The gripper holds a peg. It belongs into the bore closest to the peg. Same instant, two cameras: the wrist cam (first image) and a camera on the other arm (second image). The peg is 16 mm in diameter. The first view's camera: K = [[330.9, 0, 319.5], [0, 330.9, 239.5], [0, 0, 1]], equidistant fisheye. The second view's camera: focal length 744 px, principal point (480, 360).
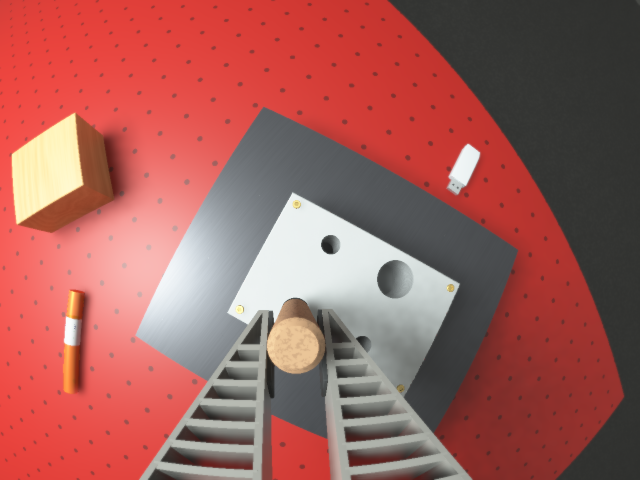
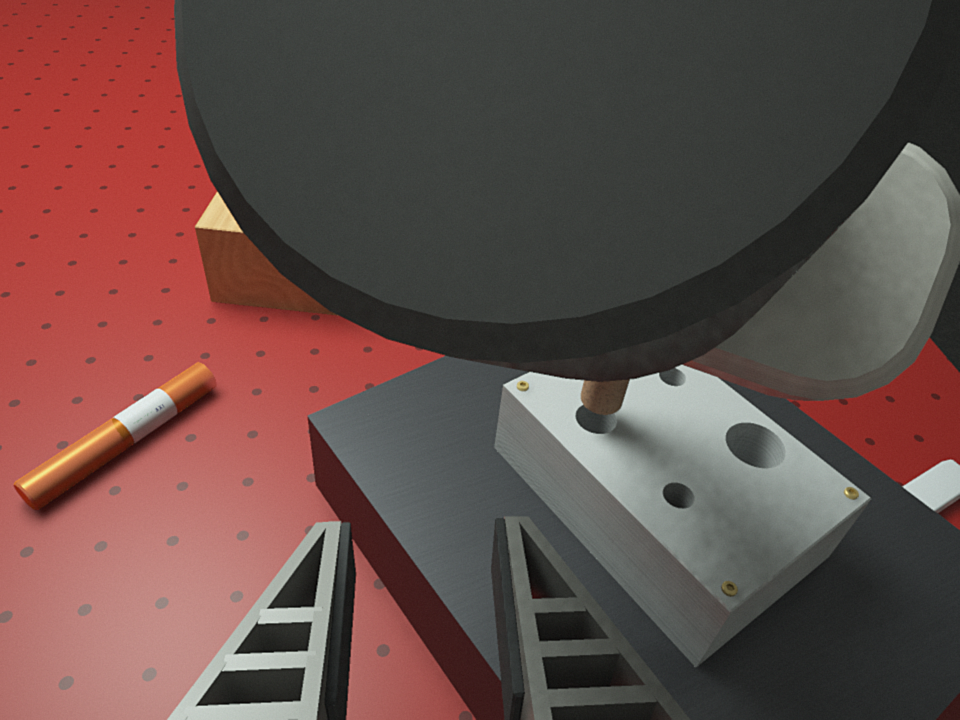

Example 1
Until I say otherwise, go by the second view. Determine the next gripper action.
It's lined up and straight, so push it straight in.
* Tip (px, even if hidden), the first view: (295, 313)
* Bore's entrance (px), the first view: (295, 311)
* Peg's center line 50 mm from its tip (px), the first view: (295, 326)
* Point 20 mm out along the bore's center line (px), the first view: (295, 315)
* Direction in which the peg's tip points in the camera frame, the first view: [-0.08, 0.12, 0.99]
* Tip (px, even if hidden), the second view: (600, 402)
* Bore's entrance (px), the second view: (596, 418)
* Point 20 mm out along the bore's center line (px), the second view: (606, 381)
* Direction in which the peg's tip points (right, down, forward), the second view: [-0.08, 0.72, 0.69]
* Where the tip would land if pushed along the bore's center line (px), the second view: (596, 418)
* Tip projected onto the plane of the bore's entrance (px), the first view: (295, 311)
